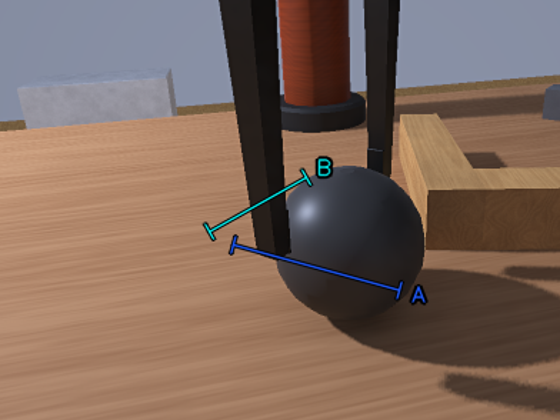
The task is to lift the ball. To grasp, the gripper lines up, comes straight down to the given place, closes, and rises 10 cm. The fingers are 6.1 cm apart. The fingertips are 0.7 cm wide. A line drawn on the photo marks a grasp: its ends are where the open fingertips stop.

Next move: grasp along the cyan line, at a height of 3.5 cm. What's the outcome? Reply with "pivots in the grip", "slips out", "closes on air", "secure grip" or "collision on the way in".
closes on air
